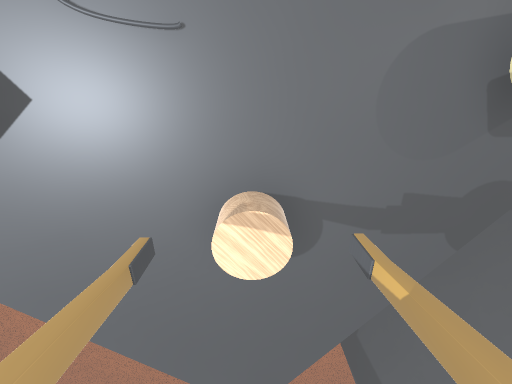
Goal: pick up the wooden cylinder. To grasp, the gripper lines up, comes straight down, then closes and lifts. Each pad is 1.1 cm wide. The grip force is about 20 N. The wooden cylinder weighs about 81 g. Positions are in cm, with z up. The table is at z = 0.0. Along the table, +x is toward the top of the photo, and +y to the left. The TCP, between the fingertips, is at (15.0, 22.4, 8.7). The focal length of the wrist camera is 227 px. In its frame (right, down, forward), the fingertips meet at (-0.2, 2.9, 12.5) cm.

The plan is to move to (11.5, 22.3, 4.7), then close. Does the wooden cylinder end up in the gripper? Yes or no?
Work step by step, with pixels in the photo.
Open fingertips: (183, 254) and (323, 251)
Their height above the table: 4.7 cm
Way in: clear.
Between the pads: nothing. They close 0.6 cm short of it.
Answer: No

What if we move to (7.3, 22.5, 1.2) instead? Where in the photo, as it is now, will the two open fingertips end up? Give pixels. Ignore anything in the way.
(197, 268) and (306, 265)

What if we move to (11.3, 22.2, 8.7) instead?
(167, 297) and (344, 293)

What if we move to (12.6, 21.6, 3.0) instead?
(196, 230) and (326, 228)
